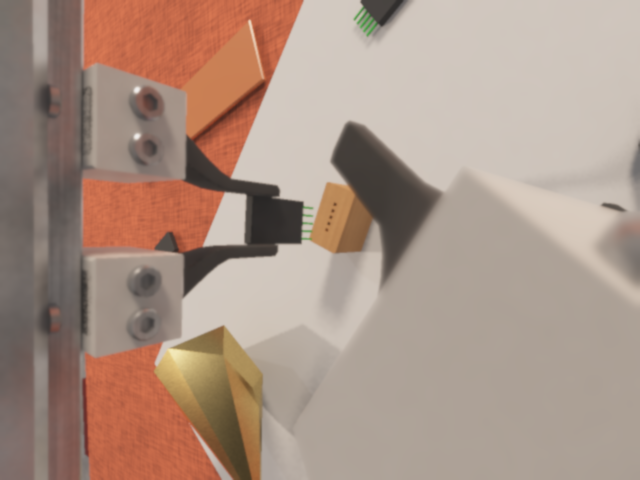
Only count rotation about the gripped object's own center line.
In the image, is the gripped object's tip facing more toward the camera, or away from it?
away
